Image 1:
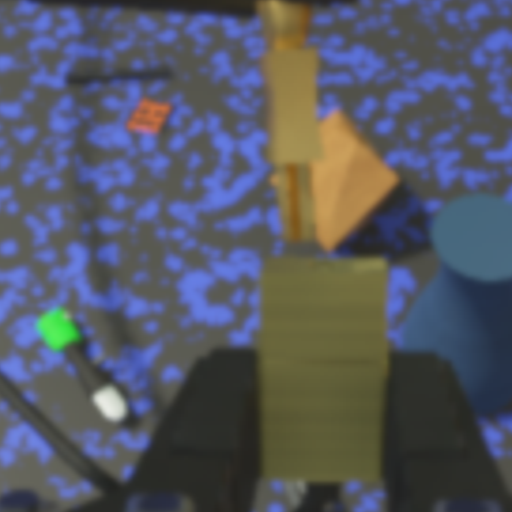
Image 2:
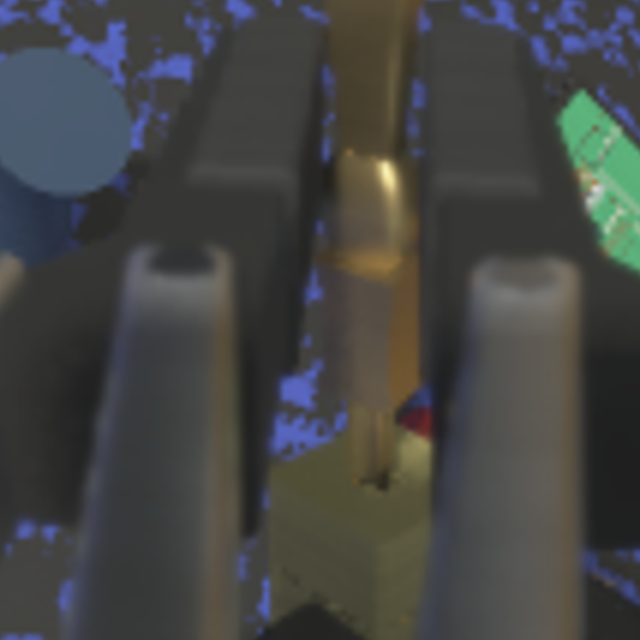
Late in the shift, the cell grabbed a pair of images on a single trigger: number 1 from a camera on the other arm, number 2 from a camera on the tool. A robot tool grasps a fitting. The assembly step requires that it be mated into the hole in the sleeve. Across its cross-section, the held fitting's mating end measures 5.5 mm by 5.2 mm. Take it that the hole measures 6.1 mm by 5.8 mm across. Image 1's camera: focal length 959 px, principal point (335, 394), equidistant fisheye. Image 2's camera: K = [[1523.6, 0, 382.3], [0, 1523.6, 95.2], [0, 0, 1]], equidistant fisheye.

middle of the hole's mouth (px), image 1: (324, 264)
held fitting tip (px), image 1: (299, 239)
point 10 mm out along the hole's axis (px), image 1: (325, 198)
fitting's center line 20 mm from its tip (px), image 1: (290, 105)
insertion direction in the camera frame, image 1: [-0.01, 0.97, 0.25]
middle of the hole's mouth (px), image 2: (379, 476)
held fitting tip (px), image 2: (369, 467)
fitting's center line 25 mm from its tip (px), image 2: (370, 281)
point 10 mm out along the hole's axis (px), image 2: (382, 403)
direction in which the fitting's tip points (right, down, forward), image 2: [-0.01, 0.90, 0.43]
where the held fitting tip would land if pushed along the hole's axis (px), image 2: (368, 496)
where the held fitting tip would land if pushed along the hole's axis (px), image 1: (299, 265)
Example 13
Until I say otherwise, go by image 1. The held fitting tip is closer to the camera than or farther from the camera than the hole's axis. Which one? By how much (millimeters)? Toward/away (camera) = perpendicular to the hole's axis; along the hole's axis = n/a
1.9 mm closer
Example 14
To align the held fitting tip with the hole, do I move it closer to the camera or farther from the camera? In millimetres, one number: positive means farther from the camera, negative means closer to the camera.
1.9
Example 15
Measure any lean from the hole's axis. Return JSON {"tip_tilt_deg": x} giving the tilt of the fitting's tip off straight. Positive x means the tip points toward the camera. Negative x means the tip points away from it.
{"tip_tilt_deg": -3}
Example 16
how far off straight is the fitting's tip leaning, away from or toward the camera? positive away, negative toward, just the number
+3°
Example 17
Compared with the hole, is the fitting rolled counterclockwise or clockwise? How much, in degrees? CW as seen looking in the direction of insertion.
Unclear from this view: somewhere between 7° counterclockwise and 43° counterclockwise. I'd look again from closer, or from another side.
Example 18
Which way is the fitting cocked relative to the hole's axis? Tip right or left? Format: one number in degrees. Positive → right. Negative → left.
4
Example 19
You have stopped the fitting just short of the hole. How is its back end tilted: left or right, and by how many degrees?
Left, 4°
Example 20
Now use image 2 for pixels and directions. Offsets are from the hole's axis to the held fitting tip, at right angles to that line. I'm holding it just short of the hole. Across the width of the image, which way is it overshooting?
To the left.
